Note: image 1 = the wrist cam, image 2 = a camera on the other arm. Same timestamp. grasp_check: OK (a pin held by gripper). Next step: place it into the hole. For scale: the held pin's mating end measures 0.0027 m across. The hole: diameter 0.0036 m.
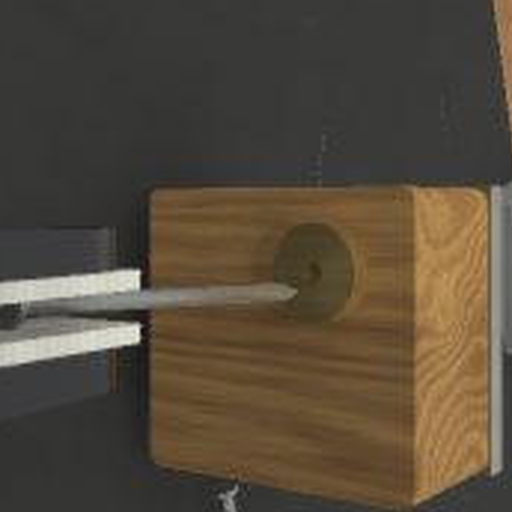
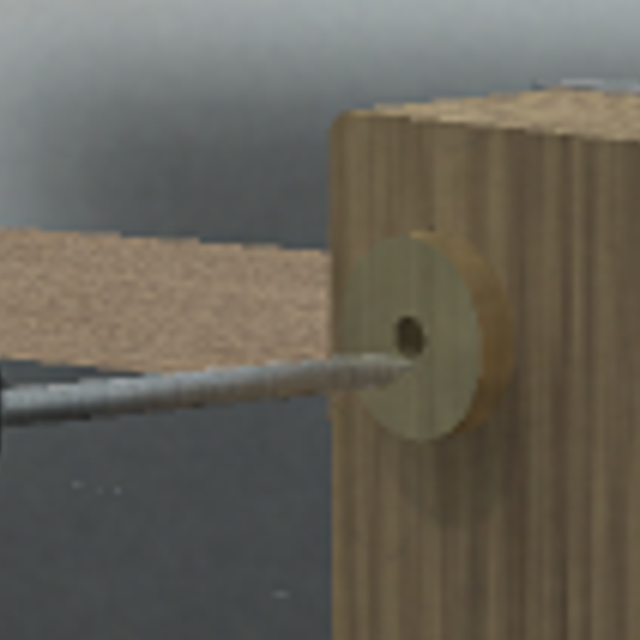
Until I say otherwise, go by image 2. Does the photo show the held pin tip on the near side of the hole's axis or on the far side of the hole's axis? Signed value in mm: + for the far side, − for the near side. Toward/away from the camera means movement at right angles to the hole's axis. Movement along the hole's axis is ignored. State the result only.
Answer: -2.5

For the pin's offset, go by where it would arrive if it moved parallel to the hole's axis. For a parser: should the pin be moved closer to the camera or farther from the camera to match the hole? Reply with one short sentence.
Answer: It should be moved farther from the camera.

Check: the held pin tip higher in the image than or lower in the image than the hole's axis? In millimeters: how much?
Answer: Lower, 2.4 mm

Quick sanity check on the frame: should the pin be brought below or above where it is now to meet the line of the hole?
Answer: Above

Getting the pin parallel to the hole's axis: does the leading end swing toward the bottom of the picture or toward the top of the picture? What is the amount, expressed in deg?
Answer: Up, 4.3°

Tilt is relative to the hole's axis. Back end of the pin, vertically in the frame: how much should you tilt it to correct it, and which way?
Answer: 4.3°, down

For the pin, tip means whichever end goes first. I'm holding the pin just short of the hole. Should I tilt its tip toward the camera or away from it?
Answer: Away from the camera.

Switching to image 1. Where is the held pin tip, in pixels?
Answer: [297, 291]

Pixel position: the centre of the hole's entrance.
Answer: [312, 272]

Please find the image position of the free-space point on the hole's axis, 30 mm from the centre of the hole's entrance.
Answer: [179, 286]

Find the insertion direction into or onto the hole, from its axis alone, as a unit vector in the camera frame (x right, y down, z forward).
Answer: [0.50, 0.00, 0.87]

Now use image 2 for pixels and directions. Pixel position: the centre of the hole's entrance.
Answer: [409, 338]

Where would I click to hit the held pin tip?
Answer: [418, 366]

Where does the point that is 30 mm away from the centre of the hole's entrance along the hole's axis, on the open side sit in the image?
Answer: [114, 395]

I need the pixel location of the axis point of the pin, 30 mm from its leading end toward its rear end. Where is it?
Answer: [105, 398]

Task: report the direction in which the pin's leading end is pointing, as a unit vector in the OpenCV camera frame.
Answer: [0.73, 0.03, 0.69]

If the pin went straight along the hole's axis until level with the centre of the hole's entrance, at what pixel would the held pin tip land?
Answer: [435, 363]

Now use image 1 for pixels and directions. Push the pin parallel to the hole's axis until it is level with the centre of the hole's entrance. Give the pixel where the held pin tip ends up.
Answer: [304, 290]

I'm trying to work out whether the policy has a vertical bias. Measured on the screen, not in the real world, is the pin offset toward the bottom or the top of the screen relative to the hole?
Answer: Bottom

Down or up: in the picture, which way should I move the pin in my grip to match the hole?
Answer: up
